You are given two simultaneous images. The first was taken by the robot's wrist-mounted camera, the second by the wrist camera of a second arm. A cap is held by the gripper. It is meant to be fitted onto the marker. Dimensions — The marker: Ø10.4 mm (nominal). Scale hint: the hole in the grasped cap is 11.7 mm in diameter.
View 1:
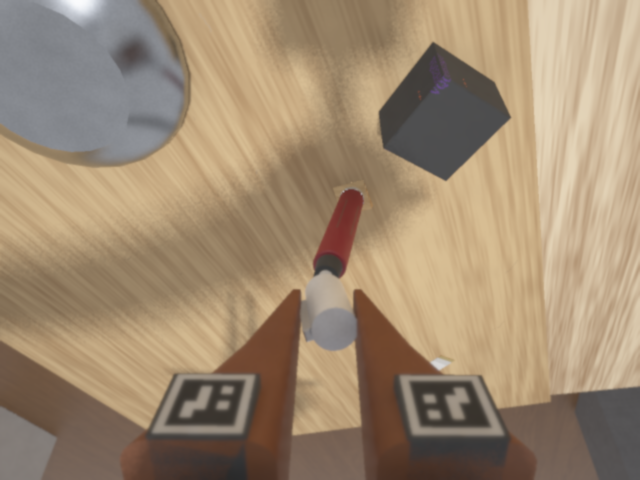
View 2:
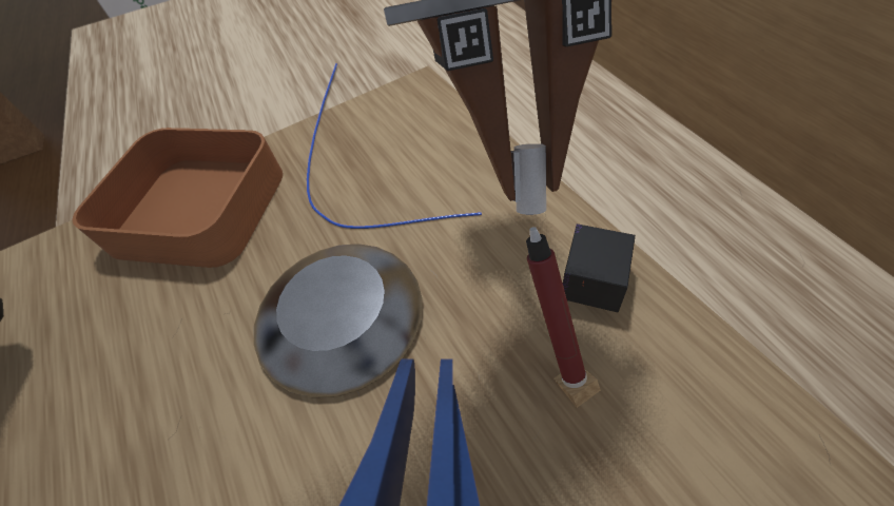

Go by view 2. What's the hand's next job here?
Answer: Tilt the cap's tail end 13° to the left and 10° toward the viewer, pivoting on its leading end. Shift the cap 1.5 mm to the left and 1.8 mm toward the viewer. Then push it straight on.
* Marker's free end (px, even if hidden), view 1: (323, 284)
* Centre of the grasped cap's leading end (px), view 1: (324, 292)
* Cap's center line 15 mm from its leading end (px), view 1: (329, 309)
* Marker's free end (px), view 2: (532, 228)
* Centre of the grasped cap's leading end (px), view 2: (531, 210)
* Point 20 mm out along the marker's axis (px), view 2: (522, 190)
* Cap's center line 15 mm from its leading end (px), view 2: (530, 177)
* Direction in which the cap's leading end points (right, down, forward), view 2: [0.08, 0.93, 0.35]
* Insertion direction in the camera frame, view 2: [0.31, 0.82, 0.48]
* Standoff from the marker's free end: 8.4 mm
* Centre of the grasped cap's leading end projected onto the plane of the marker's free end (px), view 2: (535, 226)
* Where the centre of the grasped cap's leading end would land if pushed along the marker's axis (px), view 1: (328, 280)
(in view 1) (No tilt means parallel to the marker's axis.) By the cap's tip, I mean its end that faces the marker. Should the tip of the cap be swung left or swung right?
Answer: It should be swung right.
